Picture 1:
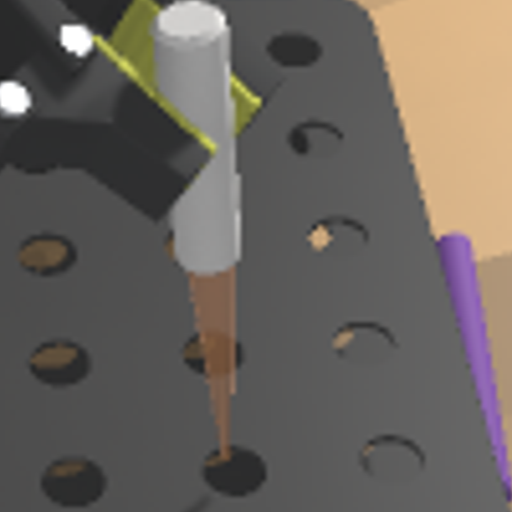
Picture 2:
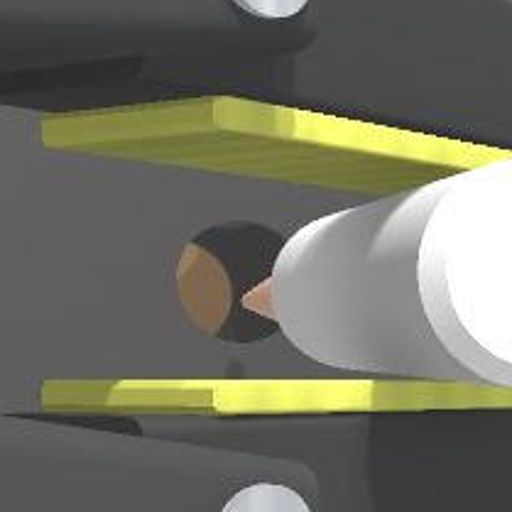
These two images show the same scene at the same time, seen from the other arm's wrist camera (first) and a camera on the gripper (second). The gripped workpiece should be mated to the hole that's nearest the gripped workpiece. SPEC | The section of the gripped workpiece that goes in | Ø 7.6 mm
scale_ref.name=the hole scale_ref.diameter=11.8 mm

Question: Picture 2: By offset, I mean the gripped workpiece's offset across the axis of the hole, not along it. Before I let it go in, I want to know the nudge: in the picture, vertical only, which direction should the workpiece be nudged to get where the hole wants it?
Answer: Up
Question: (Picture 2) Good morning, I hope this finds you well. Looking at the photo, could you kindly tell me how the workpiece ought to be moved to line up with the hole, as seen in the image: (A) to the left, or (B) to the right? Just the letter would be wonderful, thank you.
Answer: B
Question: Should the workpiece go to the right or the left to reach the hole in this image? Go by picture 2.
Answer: The right
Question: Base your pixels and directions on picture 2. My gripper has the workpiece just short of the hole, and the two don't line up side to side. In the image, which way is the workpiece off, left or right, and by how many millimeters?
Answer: Left, 0.7 mm
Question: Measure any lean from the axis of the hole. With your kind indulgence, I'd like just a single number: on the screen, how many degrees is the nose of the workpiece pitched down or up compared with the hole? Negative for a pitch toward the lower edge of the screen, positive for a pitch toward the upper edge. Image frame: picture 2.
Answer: +2°
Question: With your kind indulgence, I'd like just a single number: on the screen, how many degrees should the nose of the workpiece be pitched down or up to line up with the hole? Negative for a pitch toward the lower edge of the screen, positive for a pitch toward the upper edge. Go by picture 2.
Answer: -2°
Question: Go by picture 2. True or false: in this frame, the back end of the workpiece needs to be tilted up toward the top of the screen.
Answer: True
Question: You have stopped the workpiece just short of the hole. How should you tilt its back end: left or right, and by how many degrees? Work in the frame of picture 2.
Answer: Right, 7°
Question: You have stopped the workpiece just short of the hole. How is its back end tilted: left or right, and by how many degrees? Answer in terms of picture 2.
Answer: Left, 7°
